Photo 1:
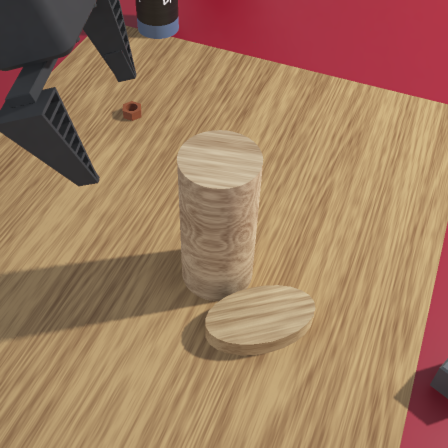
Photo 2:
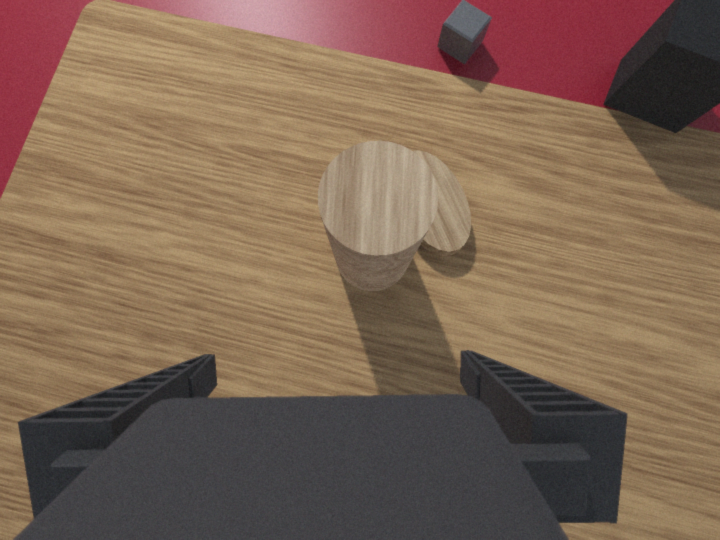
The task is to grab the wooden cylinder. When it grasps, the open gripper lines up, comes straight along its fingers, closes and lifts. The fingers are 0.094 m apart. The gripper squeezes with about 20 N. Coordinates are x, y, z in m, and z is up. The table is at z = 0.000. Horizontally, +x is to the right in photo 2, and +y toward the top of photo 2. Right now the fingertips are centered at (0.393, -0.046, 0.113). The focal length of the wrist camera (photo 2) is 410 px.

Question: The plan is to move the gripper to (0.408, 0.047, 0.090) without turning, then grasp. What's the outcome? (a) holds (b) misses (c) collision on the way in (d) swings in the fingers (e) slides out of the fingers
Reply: a
